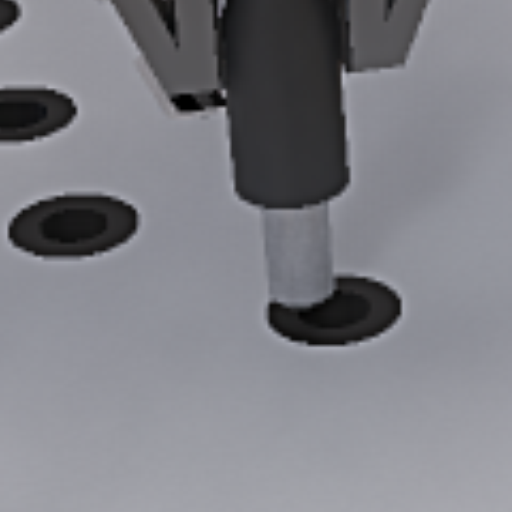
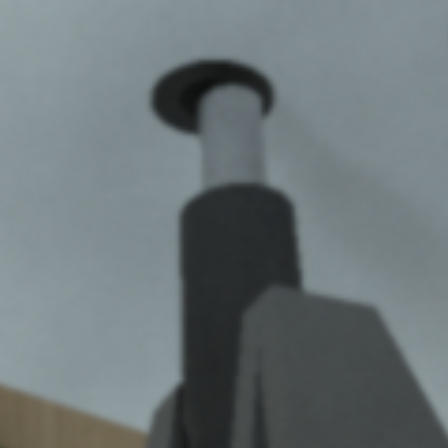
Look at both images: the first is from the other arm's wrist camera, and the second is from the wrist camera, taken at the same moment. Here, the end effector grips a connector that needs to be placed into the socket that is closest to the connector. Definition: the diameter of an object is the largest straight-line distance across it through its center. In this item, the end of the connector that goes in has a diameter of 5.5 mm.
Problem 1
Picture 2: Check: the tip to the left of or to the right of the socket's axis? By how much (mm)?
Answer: 2 mm right
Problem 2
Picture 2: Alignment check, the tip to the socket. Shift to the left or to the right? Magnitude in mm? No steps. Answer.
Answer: 2 mm left
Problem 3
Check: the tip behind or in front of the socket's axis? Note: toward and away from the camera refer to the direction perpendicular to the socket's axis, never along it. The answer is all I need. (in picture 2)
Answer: in front
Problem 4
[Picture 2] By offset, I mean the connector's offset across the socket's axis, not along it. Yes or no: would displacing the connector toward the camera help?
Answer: No
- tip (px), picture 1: (302, 297)
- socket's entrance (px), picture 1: (334, 310)
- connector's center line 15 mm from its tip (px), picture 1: (288, 139)
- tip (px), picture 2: (229, 97)
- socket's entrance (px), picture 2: (212, 98)
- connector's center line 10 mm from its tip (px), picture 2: (236, 204)
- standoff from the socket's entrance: 1 mm
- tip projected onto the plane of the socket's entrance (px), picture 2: (229, 84)
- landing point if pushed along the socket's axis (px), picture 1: (303, 311)
